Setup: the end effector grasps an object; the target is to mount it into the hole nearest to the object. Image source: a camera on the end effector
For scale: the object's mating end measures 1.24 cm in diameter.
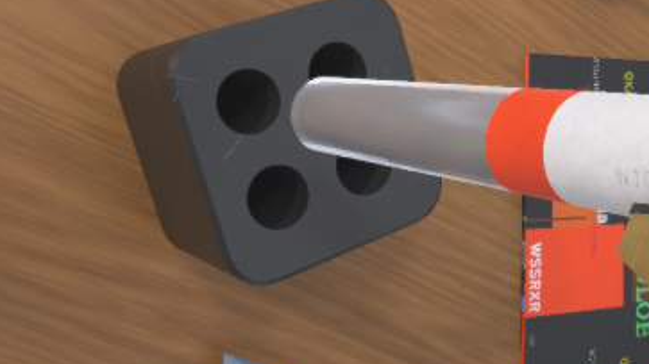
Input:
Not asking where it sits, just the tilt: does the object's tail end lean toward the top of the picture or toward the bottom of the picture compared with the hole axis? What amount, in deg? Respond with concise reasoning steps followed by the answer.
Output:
Tip at (322, 114)
50 mm back along its center line: (514, 139)
If it were straight, that would be at (490, 112)
The difference has a component of 27.6 px toward the bottom of the picture
At about 8.4 px/mm, that's 27.6 / 8.4 = 3.3 mm
Its tail end leans asin(3.3 / 50) = 4° that way, so its tip points toward the top of the picture
Answer: 4° down
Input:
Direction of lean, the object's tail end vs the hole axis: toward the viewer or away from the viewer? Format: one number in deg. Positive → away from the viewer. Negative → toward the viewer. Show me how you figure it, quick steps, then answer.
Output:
Tip at (322, 114)
50 mm back along its center line: (514, 139)
If it were straight, that would be at (490, 112)
The difference has a component of 24.6 px away from the viewer
At about 6.94 px/mm, that's 24.6 / 6.94 = 3.5 mm
Its tail end leans asin(3.5 / 50) = 4° that way, so its tip points toward the viewer
Answer: 4
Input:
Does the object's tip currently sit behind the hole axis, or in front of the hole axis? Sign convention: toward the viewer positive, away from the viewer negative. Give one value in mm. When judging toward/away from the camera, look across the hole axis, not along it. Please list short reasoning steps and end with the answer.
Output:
Tip at (322, 114), hole at (248, 101)
Gap along the axis ≈ 42.1 mm
Pushed straight in, it lands at (241, 114)
Its miss has a component of 7.4 px toward the viewer
Scale that way ≈ 4.64 px/mm
Offset = 7.4 / 4.64 = 1.6 mm
Answer: 1.6
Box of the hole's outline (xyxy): [216, 68, 280, 134]
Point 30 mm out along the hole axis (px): (303, 99)
